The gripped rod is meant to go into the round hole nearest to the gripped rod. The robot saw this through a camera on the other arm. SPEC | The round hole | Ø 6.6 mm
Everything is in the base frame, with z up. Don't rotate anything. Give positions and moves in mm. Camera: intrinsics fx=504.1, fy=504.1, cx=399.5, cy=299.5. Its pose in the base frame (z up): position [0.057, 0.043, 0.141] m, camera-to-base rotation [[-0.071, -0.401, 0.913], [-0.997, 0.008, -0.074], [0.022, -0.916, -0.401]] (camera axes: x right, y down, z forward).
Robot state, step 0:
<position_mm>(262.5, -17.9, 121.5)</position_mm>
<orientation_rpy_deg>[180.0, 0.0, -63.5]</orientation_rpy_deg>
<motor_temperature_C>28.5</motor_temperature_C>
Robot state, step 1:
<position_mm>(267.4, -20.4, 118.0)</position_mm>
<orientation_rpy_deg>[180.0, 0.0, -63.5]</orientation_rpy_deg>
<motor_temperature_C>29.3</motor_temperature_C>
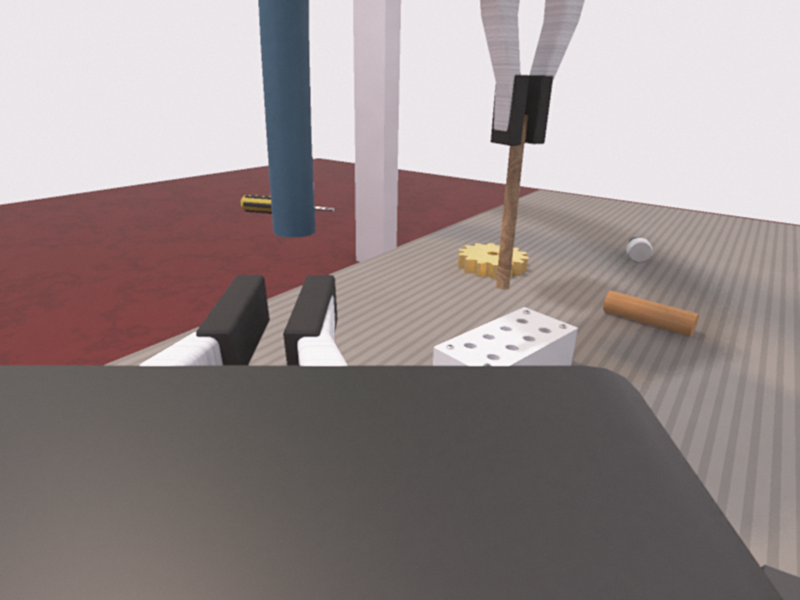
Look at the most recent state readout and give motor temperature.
29.3 C
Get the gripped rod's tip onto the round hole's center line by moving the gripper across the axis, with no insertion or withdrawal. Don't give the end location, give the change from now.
(-0.4, 0.7, 0.0)
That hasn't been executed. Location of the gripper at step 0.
(262.5, -17.9, 121.5)
